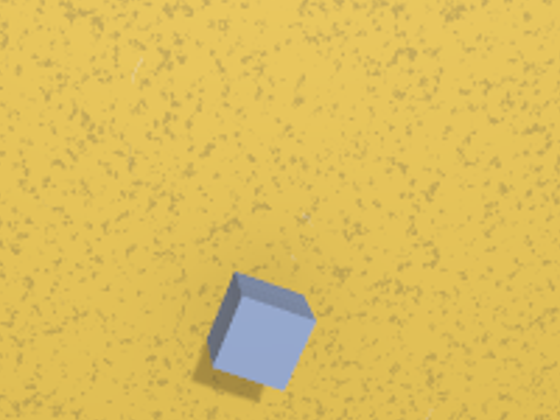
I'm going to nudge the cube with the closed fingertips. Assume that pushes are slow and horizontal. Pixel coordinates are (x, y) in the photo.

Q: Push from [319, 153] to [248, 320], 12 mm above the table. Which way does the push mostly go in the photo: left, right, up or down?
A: down

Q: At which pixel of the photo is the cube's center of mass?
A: [259, 330]

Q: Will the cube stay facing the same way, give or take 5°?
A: No
